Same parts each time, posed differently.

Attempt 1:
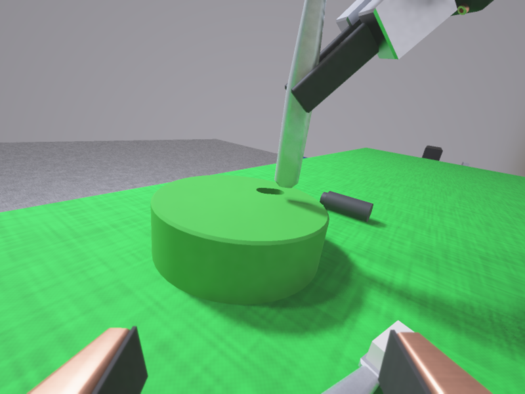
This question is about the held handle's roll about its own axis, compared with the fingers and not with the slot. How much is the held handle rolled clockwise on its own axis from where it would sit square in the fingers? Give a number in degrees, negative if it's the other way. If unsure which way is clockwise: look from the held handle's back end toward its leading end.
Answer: 13
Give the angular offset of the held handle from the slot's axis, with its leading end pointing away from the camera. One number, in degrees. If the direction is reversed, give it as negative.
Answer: 11

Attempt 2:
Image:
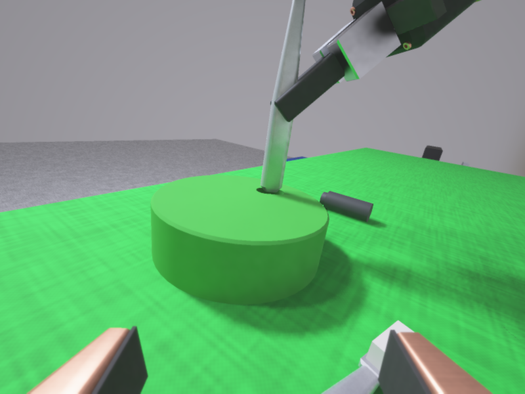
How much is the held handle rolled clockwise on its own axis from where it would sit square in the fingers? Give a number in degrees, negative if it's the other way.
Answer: 0
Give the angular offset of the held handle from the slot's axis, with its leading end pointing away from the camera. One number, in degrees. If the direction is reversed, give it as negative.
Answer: 0

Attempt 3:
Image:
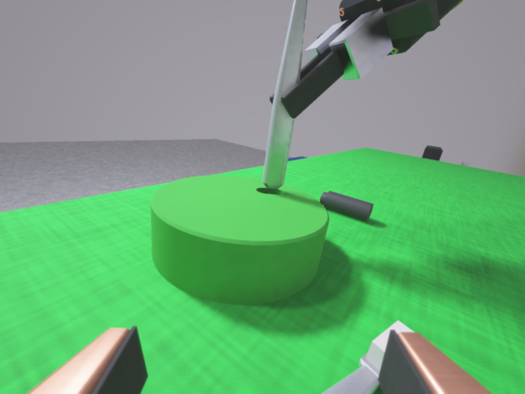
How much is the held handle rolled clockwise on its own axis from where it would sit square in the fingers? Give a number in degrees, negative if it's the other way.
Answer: 15
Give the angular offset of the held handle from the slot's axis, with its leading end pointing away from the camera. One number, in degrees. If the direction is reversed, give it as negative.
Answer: 0

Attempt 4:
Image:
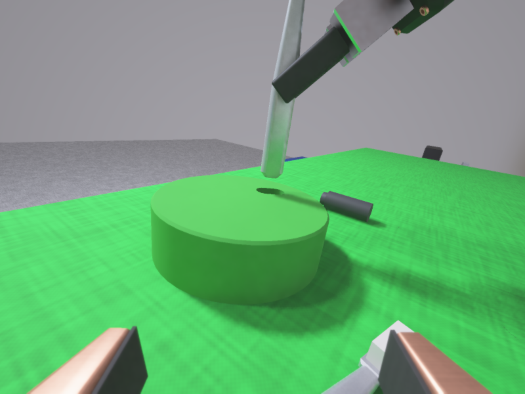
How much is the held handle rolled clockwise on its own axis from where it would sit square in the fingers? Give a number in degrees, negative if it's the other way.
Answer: -14
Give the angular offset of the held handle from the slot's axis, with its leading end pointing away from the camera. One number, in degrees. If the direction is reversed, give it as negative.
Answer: 0

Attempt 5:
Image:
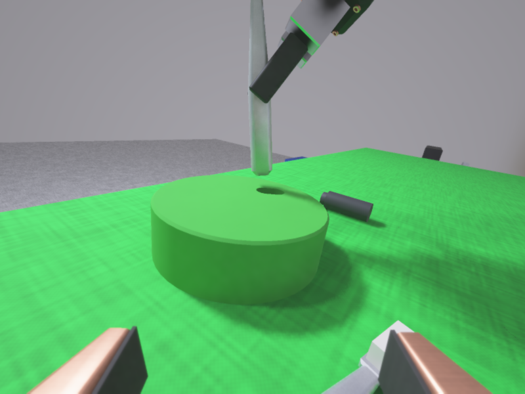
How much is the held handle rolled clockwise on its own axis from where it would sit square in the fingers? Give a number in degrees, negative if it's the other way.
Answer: 0
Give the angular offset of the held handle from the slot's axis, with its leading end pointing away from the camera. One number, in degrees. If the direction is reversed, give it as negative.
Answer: -4

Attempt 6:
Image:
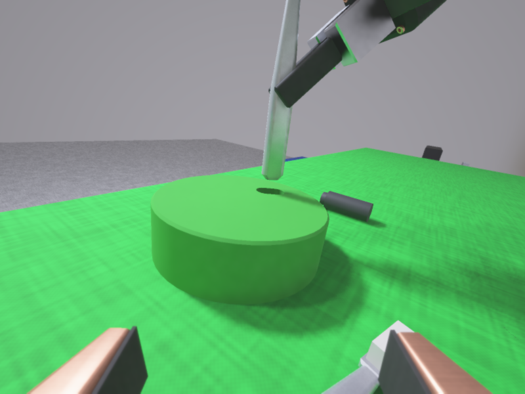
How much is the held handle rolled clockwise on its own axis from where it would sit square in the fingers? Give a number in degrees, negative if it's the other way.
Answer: 0
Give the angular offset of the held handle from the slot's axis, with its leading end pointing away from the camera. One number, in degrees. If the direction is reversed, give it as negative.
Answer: -1

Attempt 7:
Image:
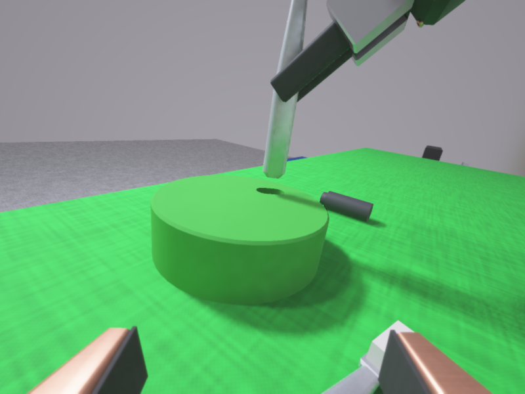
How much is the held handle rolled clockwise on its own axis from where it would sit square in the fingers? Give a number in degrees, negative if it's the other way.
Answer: -31
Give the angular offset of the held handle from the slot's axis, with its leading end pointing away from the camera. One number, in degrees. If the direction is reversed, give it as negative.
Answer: 0

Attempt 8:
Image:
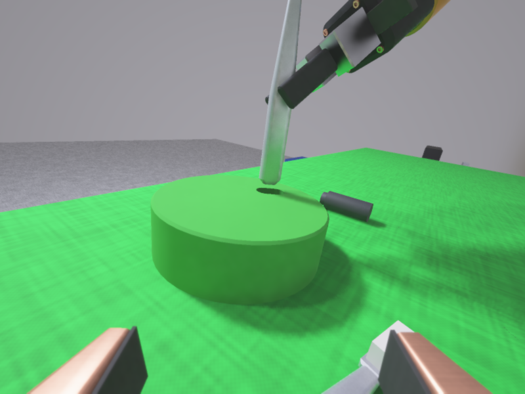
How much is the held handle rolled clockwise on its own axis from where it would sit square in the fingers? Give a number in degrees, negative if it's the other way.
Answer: 13
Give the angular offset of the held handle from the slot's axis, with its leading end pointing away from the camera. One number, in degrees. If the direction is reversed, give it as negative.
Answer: 0
